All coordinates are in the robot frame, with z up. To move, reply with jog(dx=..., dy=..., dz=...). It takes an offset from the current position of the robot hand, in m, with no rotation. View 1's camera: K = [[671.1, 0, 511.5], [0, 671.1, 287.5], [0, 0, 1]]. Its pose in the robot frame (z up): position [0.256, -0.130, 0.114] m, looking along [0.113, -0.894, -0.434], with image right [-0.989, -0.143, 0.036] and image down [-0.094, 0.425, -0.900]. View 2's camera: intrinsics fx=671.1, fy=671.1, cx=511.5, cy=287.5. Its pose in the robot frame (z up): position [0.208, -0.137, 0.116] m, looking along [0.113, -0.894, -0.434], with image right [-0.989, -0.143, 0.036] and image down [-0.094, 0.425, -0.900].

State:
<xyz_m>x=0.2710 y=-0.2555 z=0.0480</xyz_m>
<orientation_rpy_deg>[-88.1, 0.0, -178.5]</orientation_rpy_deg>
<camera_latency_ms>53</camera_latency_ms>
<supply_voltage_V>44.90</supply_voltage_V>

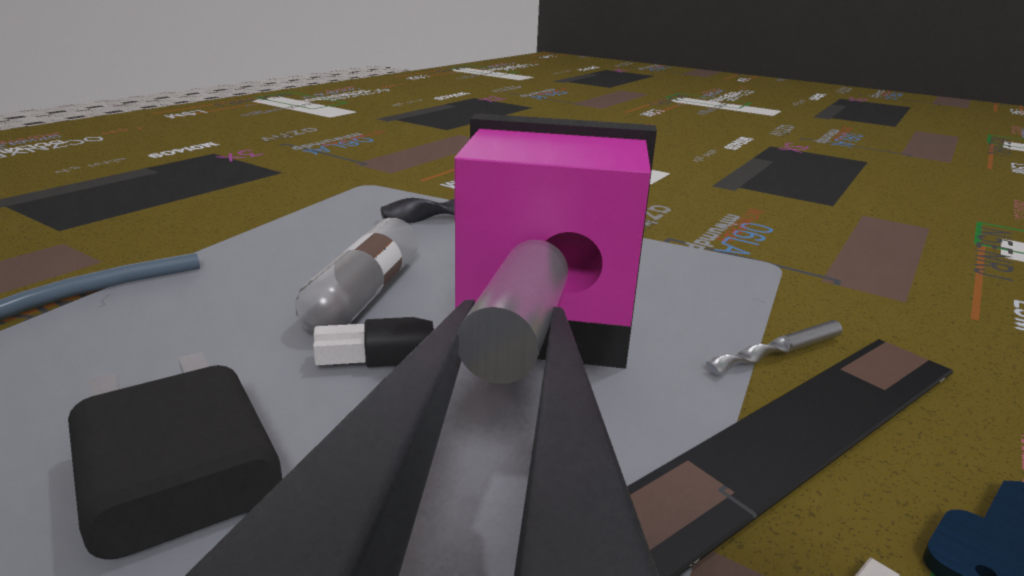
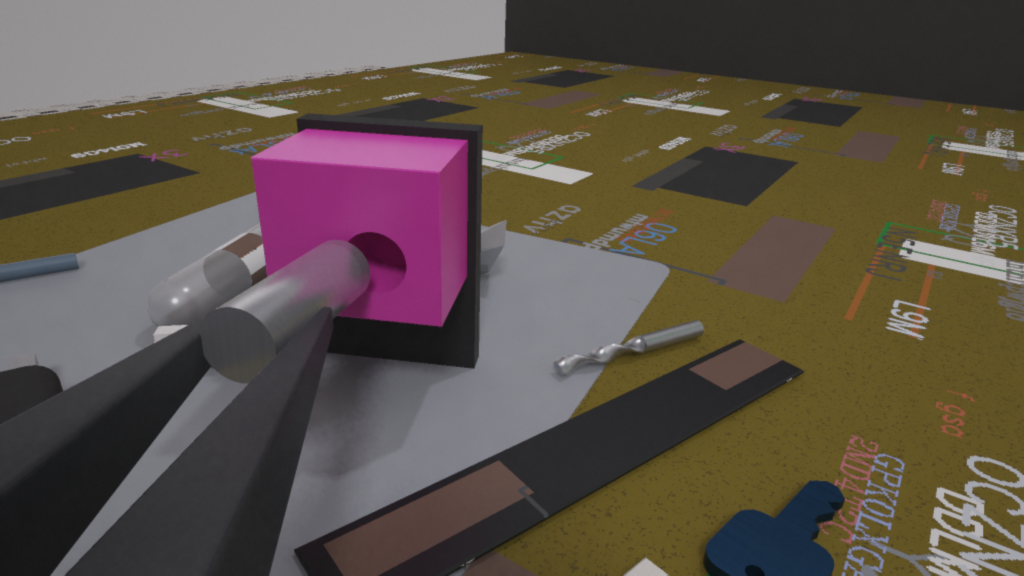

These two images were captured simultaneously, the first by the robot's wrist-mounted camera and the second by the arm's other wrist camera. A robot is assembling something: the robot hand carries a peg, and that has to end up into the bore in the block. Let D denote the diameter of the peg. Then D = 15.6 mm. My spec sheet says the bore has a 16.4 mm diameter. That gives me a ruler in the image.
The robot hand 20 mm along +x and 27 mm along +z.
jog(dx=0.0200, dy=0.0000, dz=0.0270)
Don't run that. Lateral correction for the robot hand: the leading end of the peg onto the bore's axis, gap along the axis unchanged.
jog(dx=-0.0078, dy=0.0000, dz=0.0015)
